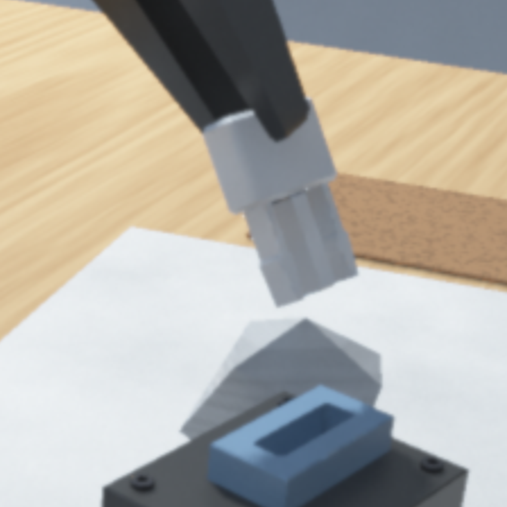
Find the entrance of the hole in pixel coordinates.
(304, 428)
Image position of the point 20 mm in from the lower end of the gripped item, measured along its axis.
(285, 196)
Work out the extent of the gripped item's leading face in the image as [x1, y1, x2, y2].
[275, 274, 360, 308]
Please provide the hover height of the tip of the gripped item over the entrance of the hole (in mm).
20.1
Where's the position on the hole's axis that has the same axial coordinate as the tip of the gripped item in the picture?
(315, 335)
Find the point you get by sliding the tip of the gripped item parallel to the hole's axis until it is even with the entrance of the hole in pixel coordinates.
(308, 380)
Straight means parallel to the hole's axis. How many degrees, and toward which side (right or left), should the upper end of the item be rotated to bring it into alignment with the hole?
25° to the right
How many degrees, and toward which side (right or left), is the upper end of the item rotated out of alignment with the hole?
25° to the left
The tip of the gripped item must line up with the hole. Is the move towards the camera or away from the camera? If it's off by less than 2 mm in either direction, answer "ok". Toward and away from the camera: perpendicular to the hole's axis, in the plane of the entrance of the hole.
towards
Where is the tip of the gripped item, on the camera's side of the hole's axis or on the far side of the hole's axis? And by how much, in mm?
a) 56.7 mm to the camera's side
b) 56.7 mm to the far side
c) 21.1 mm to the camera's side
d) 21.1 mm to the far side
d
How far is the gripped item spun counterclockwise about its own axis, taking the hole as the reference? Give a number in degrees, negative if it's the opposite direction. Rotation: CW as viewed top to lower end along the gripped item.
0
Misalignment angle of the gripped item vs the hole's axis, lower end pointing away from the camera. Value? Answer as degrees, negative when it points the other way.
-19
